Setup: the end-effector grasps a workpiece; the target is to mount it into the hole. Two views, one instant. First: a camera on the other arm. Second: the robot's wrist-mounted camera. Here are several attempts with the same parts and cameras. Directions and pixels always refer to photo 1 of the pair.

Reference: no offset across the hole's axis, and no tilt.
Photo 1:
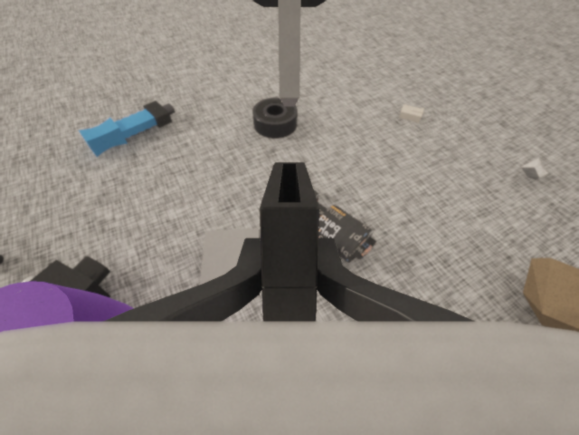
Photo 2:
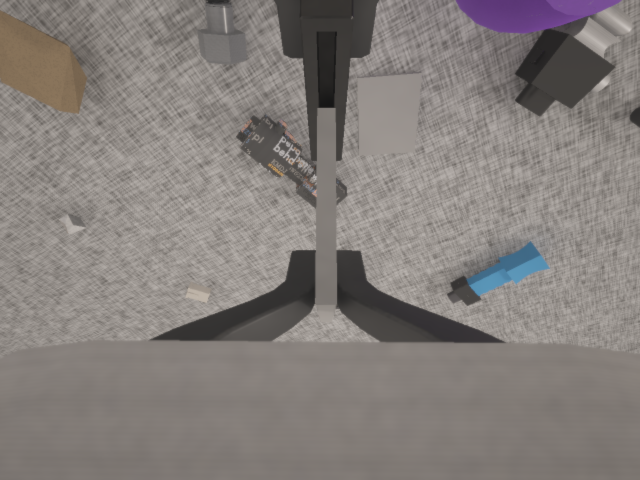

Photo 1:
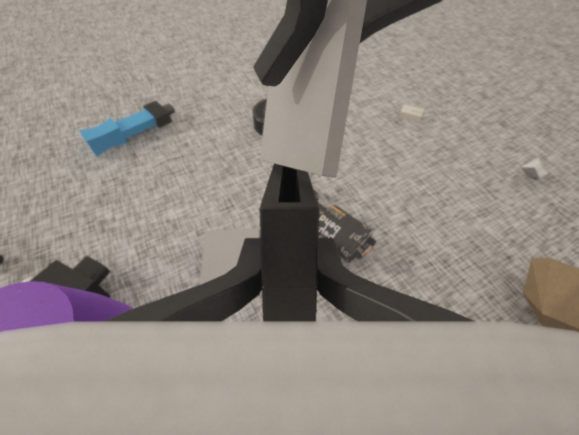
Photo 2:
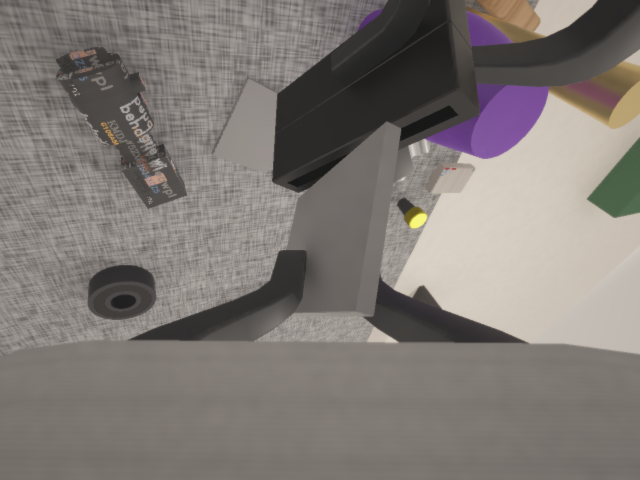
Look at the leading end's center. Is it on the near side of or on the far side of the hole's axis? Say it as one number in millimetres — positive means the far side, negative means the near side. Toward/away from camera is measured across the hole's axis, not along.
7.6
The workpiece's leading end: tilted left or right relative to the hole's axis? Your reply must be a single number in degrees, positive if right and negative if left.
-8
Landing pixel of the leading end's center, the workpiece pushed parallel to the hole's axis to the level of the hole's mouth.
x=288, y=172
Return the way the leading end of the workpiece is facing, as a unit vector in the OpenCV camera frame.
[-0.14, 0.97, 0.20]
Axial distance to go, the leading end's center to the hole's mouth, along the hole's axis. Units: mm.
2.0 mm

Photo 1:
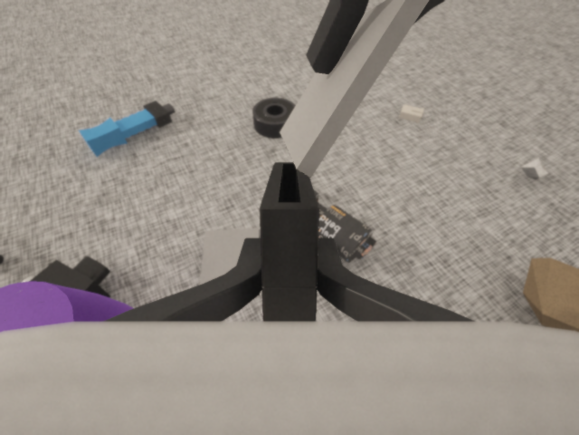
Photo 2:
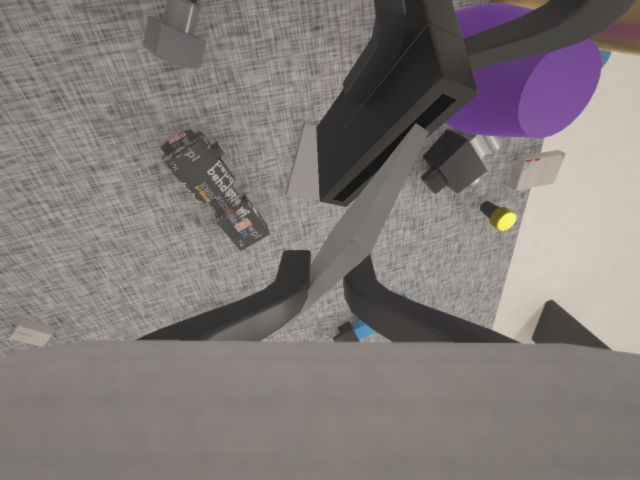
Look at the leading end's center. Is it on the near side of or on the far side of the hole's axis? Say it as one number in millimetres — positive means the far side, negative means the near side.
6.5
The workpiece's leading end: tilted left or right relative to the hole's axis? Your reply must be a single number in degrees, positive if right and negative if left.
-32
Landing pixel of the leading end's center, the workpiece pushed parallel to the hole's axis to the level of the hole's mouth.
x=291, y=173
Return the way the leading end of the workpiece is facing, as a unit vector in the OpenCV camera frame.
[-0.53, 0.79, 0.29]
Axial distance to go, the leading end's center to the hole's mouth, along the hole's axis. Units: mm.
7.4 mm

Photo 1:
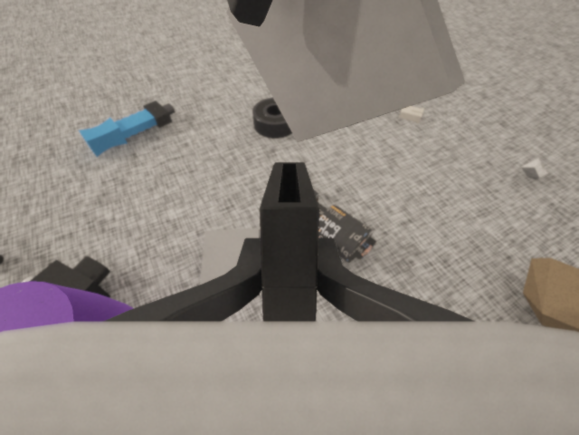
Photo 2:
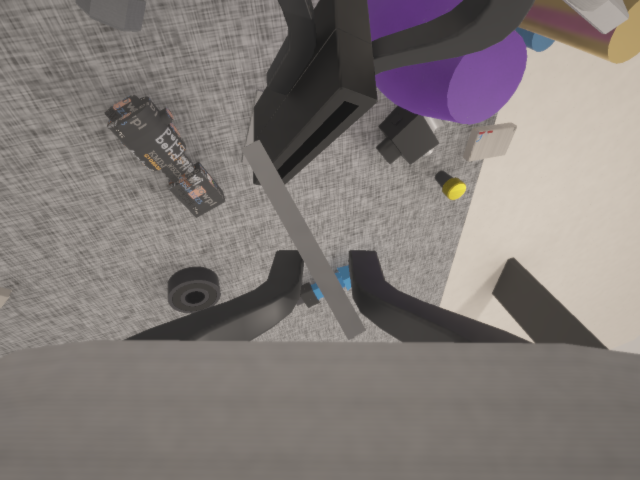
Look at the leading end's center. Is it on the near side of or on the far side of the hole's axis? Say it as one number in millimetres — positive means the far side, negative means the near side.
-7.4
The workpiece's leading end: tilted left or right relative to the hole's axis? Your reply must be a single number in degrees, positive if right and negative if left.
29
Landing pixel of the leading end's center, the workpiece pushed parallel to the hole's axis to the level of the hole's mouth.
x=352, y=183
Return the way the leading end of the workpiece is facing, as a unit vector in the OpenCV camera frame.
[0.50, 0.81, 0.31]
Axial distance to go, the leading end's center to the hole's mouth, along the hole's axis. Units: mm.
15.9 mm

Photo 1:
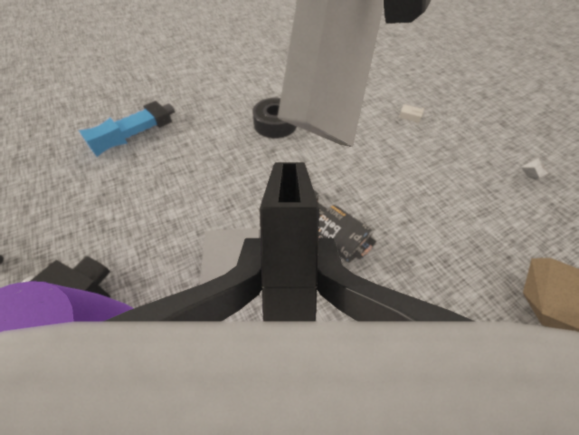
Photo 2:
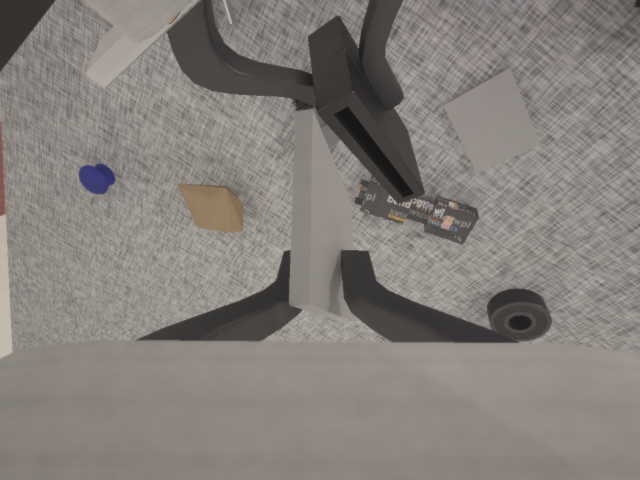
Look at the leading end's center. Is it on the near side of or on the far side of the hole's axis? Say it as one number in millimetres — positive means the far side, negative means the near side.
-21.3
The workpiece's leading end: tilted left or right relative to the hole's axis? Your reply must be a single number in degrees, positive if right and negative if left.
-10
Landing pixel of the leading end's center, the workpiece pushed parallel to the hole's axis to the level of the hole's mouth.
x=327, y=195
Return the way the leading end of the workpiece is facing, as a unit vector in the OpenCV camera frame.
[-0.18, 0.96, 0.22]
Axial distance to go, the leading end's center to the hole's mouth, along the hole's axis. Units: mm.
12.7 mm

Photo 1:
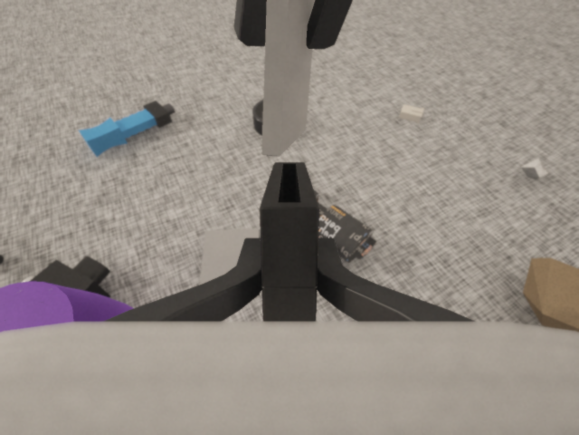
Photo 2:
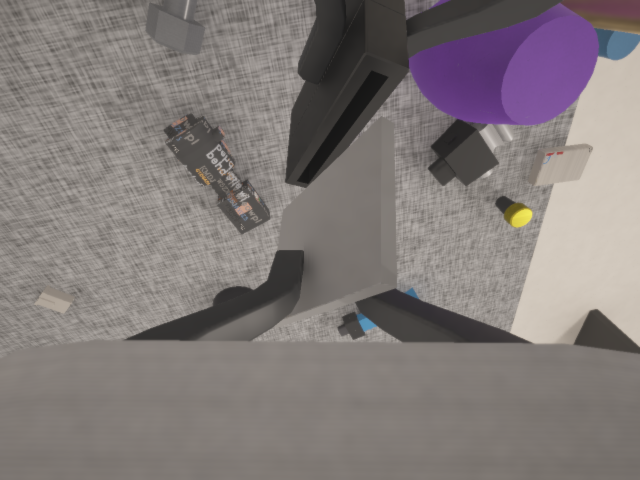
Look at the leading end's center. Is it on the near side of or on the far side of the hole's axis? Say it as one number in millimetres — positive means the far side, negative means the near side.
2.7
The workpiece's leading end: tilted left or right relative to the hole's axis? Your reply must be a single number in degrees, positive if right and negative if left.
-4
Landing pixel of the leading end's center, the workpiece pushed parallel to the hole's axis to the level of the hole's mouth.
x=289, y=175
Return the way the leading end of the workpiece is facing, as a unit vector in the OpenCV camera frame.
[-0.07, 0.93, 0.37]
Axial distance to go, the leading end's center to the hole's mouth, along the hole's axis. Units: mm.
10.7 mm
